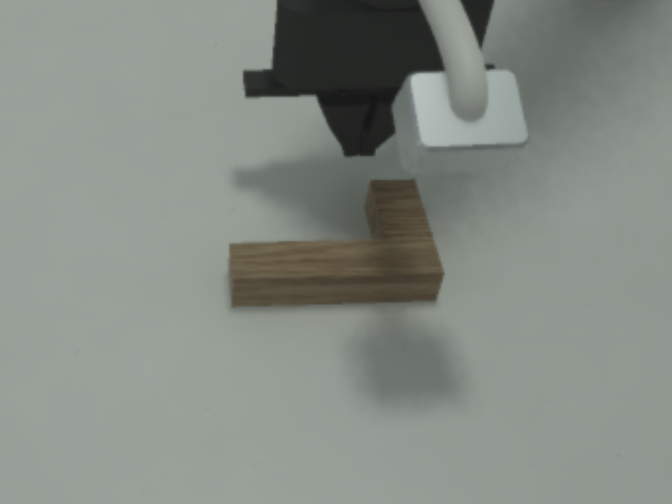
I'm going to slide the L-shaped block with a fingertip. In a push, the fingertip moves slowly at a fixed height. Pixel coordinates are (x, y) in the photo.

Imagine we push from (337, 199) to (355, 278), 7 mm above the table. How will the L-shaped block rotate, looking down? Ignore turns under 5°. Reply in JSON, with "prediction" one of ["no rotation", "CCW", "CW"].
{"prediction": "no rotation"}
